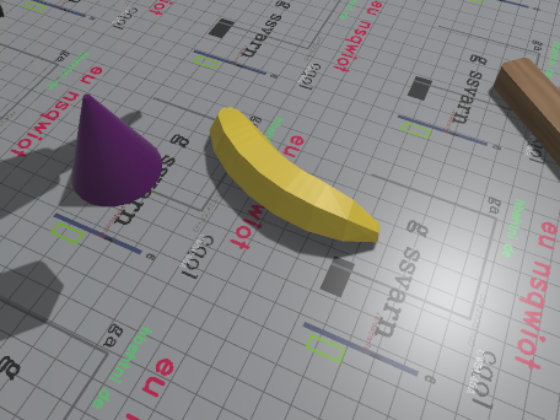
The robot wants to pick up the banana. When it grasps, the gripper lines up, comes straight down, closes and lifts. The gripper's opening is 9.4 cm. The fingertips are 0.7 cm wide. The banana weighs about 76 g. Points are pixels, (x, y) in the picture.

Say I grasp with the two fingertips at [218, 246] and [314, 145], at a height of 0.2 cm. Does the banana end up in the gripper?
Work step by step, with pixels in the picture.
Way in: clear.
The fingers overlap it by 2.8 cm from their tips.
Width at the pads: 3.5 cm
Once gripped, the pads press on it about 5° from head-on.
Weight: about 76 g
Center of mass: [276, 175], 0.5 cm horizontally from the middle of where it's gripped
The pads can hold that.
Answer: Yes
